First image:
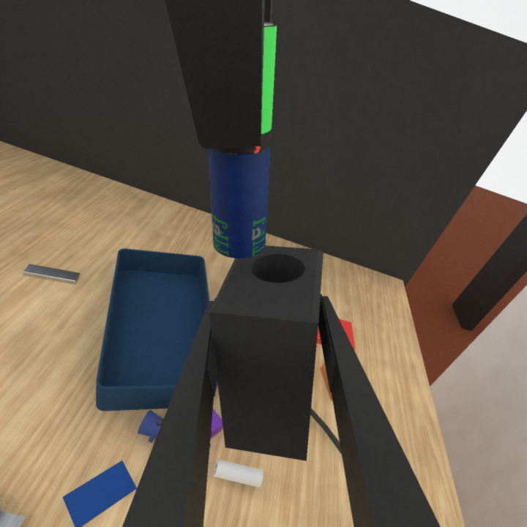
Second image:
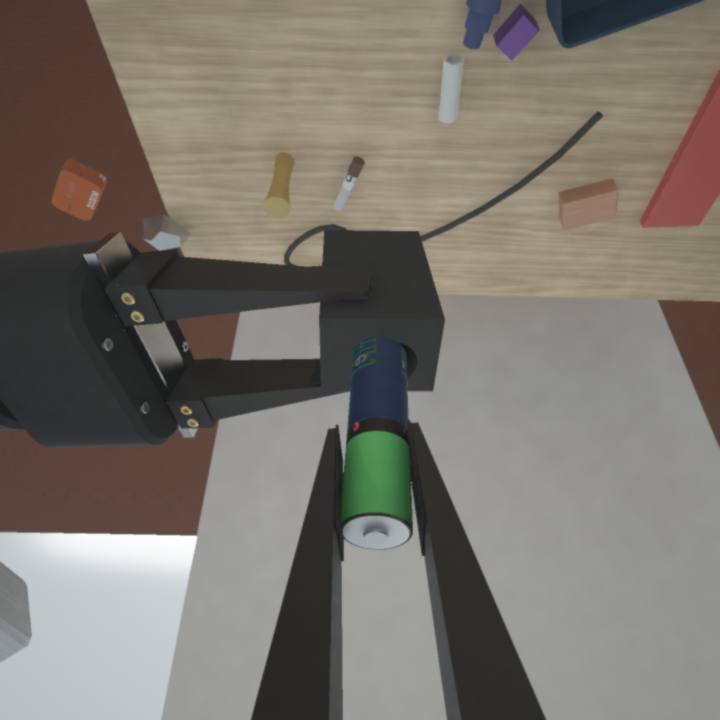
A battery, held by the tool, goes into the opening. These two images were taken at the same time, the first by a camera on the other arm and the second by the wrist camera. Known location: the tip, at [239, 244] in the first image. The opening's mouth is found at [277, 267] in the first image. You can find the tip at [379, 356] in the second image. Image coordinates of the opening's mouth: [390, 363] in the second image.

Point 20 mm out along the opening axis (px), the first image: [278, 218]
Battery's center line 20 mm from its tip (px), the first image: [239, 191]
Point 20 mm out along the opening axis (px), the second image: [395, 399]
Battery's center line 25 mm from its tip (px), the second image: [378, 411]
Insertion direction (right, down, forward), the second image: [-0.03, -0.63, 0.78]
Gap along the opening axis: 11.9 mm
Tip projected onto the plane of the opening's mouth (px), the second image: [377, 335]
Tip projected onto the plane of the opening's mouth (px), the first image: [241, 272]
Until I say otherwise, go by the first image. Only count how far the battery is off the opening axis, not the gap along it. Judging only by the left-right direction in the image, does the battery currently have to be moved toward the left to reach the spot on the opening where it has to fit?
No
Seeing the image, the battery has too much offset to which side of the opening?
The left
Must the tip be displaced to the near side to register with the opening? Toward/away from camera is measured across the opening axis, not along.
No
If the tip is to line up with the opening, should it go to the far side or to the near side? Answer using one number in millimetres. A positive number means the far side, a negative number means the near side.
+3.0
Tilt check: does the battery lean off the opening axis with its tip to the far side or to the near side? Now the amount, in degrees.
5° to the far side
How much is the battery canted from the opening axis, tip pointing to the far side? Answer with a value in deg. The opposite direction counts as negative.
+5
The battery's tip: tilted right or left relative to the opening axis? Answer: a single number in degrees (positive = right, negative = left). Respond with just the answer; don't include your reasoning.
-3
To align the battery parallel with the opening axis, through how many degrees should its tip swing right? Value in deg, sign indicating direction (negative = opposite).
+3
